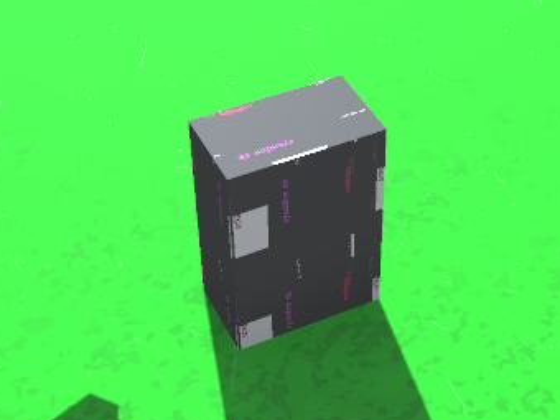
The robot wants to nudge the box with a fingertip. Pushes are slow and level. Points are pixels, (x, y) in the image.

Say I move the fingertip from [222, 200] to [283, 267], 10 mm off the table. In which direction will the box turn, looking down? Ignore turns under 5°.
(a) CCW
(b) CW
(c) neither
c
